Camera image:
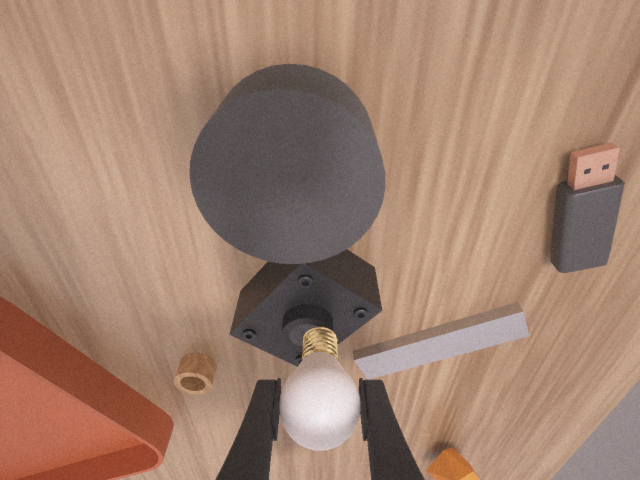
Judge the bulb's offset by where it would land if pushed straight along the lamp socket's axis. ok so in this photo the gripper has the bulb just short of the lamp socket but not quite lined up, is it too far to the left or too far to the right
too far to the right

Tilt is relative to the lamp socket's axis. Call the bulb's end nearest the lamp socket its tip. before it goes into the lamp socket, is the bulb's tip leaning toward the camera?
no

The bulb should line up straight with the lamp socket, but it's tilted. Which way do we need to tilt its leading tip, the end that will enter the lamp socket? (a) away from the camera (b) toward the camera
b

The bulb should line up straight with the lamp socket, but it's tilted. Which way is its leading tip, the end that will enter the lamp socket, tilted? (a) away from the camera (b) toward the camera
a

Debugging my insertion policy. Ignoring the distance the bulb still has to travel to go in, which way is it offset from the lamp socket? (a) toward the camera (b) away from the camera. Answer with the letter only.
a

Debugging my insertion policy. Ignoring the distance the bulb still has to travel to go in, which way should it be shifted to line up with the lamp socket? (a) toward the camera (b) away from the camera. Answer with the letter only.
b
